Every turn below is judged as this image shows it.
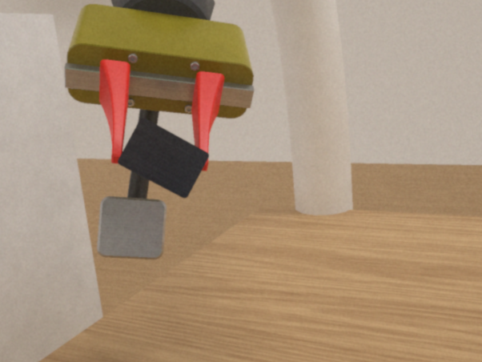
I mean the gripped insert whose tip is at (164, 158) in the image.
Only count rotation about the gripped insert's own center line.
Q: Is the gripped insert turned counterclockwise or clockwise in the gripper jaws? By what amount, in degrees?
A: 23 degrees clockwise
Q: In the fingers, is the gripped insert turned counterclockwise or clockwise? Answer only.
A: clockwise
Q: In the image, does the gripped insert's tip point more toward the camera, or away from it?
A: toward
